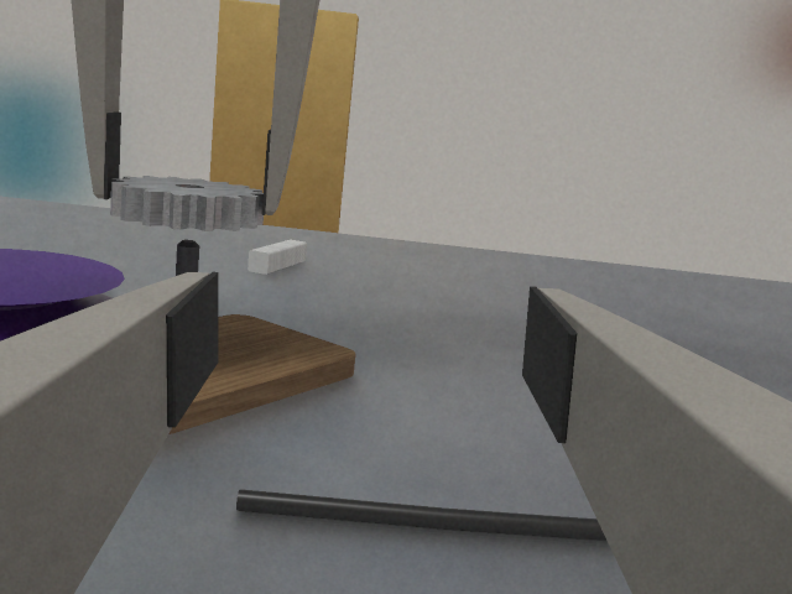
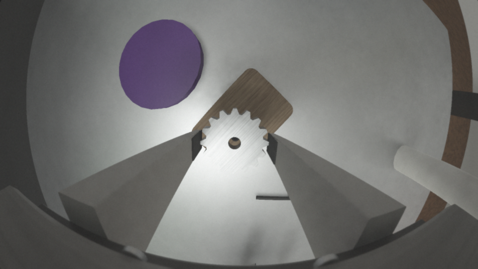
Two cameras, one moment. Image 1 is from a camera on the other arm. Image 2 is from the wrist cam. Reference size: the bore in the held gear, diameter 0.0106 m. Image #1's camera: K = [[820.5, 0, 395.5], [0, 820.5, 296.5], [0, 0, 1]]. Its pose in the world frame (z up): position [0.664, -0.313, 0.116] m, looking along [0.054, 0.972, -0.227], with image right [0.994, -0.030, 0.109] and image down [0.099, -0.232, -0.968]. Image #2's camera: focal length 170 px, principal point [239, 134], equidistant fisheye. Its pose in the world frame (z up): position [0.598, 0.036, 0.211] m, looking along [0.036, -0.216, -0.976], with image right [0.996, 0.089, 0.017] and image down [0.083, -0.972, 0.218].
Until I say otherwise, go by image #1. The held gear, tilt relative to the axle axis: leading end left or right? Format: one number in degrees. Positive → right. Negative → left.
0
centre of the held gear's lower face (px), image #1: [188, 217]
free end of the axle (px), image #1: [188, 240]
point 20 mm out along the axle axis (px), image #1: [191, 188]
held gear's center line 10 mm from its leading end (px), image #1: [189, 191]
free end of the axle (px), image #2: [235, 137]
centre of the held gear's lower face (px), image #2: [234, 139]
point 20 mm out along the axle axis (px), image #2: [235, 143]
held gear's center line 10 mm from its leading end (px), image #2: [234, 142]
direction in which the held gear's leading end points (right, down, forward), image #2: [-0.02, -0.22, 0.98]
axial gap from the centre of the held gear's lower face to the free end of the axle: 8.9 mm
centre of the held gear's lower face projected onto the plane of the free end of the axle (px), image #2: [234, 137]
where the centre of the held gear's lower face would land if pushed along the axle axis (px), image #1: [186, 240]

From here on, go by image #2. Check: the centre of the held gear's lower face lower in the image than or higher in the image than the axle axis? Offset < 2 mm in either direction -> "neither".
neither

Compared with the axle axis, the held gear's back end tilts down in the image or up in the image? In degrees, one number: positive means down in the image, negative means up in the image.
0
